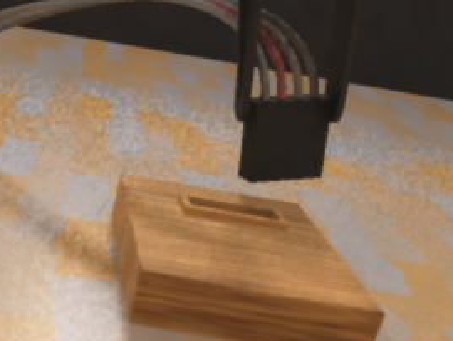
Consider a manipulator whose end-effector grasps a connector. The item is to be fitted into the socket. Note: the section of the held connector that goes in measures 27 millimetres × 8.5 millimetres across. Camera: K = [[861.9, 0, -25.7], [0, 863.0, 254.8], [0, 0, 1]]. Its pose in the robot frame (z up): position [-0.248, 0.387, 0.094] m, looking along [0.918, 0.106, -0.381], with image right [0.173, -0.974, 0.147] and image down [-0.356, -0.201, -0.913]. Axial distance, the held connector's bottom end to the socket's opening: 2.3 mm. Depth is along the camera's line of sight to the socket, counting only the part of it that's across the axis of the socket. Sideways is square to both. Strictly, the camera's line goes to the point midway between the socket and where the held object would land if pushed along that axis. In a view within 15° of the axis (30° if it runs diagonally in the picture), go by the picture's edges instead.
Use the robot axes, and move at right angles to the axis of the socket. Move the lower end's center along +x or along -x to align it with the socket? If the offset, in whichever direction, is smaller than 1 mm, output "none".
-x
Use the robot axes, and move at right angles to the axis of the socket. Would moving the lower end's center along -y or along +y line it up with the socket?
+y
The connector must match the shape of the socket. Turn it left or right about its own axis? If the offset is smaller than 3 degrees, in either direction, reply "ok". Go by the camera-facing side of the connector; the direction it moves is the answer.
left
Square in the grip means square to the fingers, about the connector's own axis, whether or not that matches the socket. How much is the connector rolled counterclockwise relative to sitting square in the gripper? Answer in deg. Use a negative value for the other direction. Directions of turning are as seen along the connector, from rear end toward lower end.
17
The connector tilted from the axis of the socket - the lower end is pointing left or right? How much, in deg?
9 degrees right
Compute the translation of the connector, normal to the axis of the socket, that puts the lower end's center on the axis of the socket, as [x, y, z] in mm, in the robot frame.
[-40.2, 19.6, 0.0]
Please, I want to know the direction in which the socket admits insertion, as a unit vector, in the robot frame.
[0.00, 0.00, -1.00]
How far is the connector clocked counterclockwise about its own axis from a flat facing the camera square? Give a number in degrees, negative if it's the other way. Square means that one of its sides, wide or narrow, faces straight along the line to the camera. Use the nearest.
31
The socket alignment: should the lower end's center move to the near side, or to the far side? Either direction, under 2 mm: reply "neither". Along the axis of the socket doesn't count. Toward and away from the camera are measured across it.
near side
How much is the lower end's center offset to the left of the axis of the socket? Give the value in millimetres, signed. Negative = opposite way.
-11.4
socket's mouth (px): (233, 207)
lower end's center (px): (279, 177)
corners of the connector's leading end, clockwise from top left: (237, 176), (308, 171), (321, 178), (249, 183)
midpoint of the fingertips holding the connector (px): (285, 120)
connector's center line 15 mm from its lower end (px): (284, 135)
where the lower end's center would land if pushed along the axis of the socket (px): (277, 183)
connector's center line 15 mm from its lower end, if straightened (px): (291, 135)
